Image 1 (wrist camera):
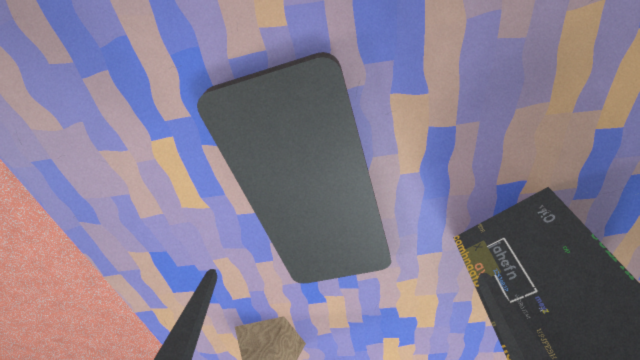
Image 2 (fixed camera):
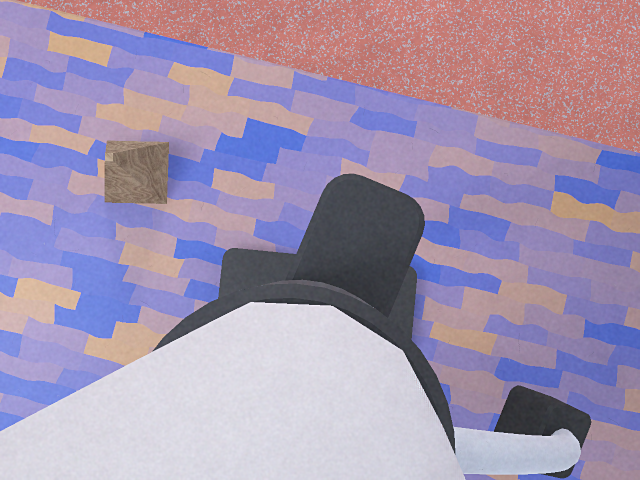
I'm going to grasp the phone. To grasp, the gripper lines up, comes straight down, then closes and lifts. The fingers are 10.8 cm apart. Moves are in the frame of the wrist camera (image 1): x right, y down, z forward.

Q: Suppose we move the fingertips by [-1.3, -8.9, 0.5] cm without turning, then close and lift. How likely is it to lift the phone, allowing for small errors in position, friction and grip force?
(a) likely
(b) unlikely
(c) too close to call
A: b

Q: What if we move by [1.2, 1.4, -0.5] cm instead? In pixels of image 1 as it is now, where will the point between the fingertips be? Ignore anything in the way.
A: [377, 314]

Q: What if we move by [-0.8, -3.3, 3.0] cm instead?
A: [326, 191]
